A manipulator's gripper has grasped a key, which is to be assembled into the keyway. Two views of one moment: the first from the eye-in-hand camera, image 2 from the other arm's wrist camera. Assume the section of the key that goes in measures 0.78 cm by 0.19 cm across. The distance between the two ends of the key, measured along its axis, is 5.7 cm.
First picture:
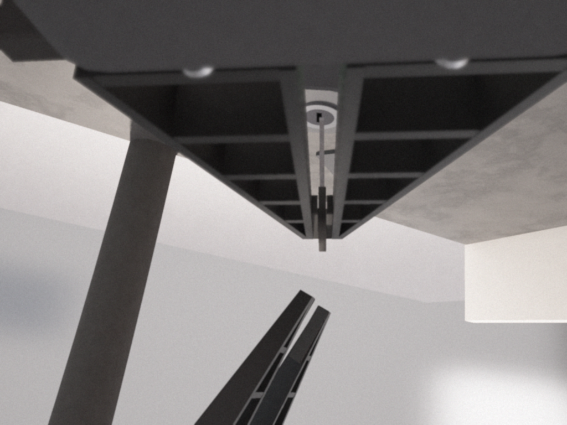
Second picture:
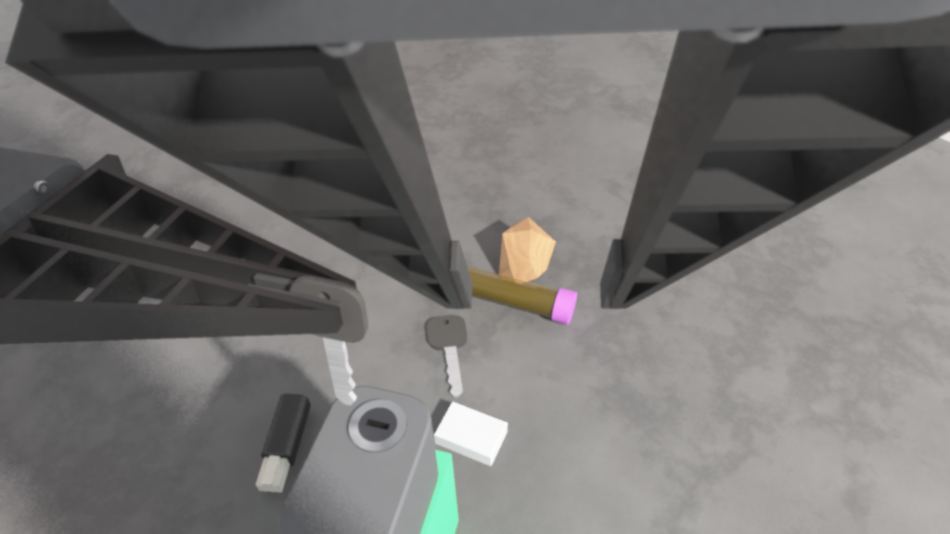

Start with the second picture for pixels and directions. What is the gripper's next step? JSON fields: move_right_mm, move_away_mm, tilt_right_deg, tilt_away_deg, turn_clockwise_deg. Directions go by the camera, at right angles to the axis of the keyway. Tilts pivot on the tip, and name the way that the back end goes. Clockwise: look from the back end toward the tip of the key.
{"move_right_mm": 7.6, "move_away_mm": -7.6, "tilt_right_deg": -3, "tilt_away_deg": -5, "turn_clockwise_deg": 0}
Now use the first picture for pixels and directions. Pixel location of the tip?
(321, 119)
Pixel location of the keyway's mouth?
(319, 117)
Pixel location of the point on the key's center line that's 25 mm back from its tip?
(322, 172)
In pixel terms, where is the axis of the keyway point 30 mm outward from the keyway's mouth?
(312, 177)
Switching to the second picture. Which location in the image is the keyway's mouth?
(377, 424)
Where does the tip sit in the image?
(348, 402)
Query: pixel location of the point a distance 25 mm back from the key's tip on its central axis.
(338, 354)
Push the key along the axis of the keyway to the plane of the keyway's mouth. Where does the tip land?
(351, 413)
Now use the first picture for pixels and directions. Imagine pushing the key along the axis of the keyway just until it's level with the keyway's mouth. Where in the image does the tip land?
(323, 104)
